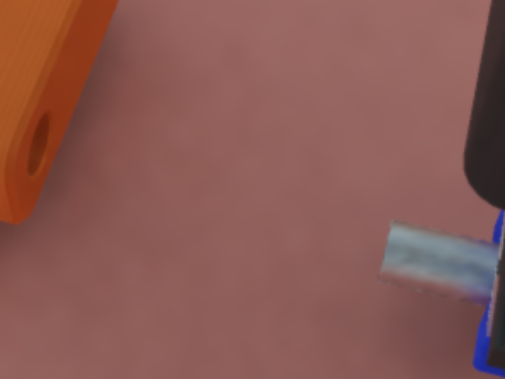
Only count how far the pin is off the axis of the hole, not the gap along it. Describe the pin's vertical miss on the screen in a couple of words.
Too far down
